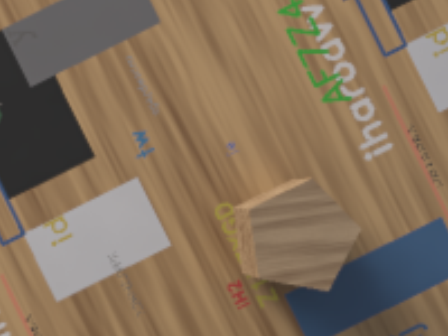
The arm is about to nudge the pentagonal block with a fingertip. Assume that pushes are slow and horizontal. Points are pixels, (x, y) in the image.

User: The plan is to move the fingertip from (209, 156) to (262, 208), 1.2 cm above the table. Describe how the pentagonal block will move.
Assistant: It slides along with almost no turn.
